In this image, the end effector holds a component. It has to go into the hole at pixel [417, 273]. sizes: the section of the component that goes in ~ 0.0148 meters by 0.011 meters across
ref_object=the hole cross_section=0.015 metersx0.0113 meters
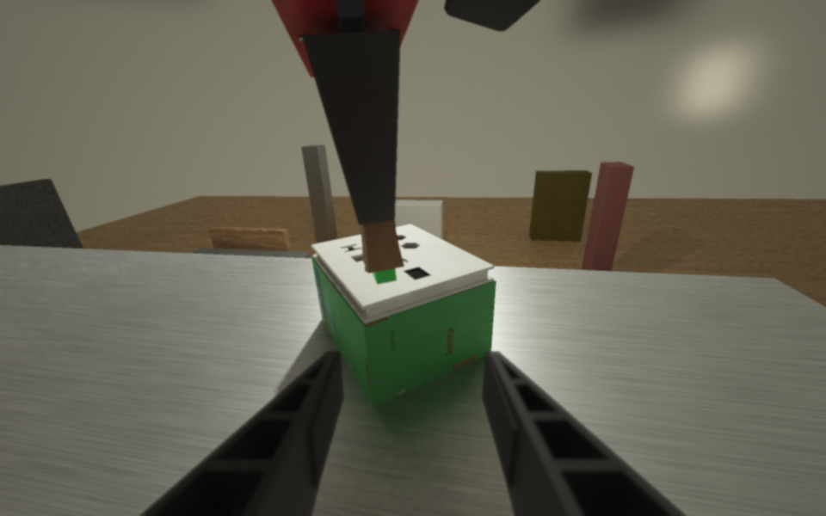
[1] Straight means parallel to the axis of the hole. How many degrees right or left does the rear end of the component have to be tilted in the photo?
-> 4° right.
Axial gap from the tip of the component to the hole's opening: 11.5 mm
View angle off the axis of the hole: 64°
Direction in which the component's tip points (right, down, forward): [0.11, 0.95, 0.29]
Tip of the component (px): (384, 278)
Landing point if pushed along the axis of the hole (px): (386, 296)
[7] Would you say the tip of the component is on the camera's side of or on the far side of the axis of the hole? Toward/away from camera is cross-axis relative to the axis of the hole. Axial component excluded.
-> Camera's side
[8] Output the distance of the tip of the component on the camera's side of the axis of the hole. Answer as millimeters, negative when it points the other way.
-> 28.3
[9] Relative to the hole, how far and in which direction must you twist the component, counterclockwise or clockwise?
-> Twist it 14° counterclockwise.
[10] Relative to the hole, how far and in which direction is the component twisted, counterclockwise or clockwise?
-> It's twisted 14° clockwise.
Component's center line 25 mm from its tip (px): (378, 234)
